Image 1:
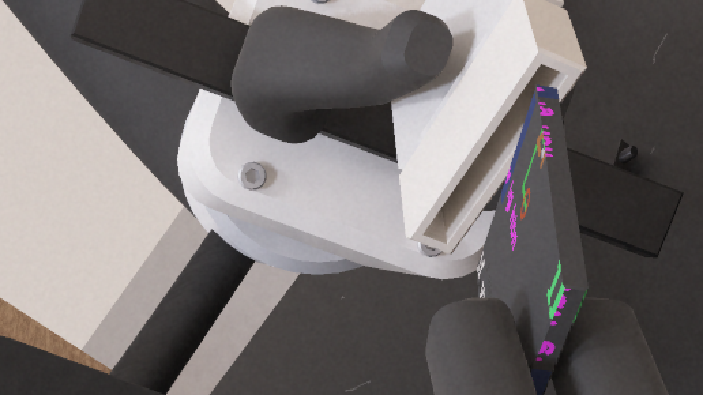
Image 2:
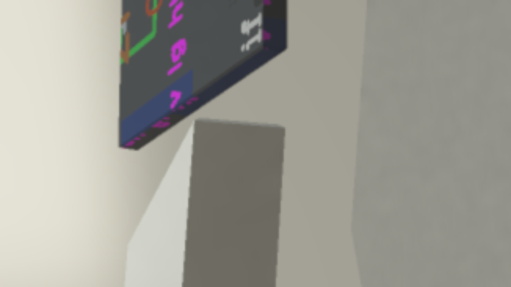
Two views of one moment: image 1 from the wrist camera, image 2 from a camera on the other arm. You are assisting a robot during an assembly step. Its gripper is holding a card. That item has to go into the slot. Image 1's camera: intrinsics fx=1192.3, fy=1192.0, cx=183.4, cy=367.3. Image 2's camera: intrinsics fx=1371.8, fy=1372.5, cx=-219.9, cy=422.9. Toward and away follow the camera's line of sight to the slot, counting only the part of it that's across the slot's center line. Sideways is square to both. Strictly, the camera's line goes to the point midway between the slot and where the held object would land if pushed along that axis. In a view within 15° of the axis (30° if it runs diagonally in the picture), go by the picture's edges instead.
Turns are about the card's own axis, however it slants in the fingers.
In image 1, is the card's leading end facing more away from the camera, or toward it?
Away
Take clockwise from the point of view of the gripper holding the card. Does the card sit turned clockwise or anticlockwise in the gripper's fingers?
Clockwise
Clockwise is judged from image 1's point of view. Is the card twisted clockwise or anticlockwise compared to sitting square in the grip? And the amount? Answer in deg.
Clockwise, 5°
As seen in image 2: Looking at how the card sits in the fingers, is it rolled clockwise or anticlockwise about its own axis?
Anticlockwise
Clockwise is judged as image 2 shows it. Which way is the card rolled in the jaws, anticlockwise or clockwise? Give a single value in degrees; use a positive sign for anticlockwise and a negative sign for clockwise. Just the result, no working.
+5
